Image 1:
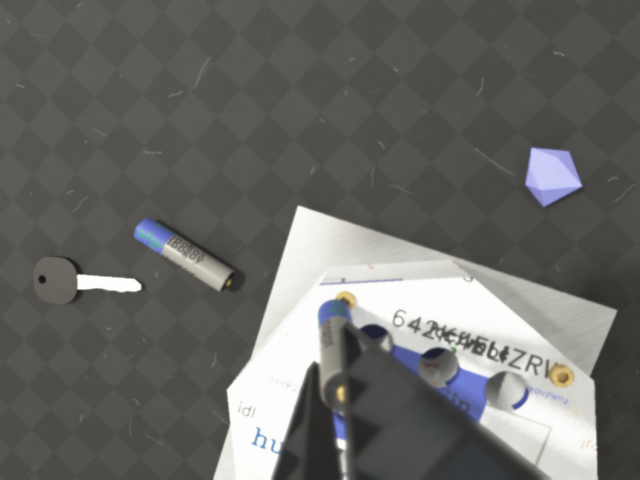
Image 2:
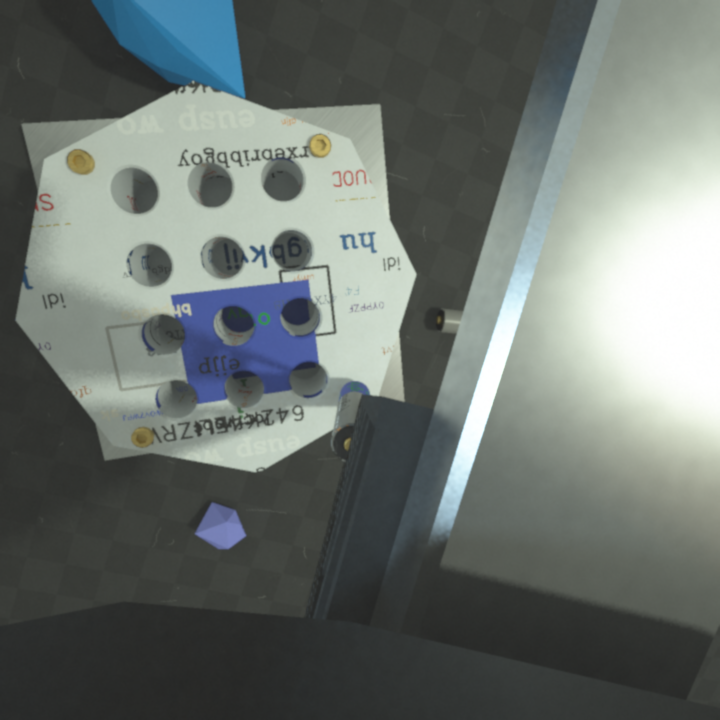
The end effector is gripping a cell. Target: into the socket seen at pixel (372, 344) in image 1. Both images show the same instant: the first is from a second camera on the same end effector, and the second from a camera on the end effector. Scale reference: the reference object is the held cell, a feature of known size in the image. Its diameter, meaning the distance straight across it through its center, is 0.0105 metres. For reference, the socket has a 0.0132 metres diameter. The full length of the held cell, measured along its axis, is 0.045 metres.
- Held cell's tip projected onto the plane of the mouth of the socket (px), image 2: [353, 391]
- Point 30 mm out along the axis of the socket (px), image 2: [315, 410]
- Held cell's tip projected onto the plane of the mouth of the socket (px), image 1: [334, 310]
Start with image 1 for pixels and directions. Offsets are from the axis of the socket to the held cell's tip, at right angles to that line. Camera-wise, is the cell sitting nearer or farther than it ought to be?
nearer
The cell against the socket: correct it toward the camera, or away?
away
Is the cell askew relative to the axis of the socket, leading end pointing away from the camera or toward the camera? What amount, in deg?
Toward, 5°
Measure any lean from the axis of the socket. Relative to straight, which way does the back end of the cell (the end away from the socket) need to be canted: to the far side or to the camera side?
Camera side
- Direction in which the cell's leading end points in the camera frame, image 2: [0.00, -0.17, 0.99]
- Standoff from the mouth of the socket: 4.1 mm
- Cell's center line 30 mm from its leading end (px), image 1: [340, 360]
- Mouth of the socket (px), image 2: [308, 380]
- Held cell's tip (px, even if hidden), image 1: [333, 314]
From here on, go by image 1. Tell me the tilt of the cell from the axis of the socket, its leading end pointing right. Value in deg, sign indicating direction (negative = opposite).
-9
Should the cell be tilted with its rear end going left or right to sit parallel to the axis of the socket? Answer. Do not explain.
Left
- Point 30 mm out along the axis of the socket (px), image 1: [372, 384]
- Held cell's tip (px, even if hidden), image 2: [355, 395]
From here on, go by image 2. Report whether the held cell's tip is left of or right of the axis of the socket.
Right
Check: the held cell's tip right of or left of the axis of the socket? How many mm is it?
Right, 12.9 mm
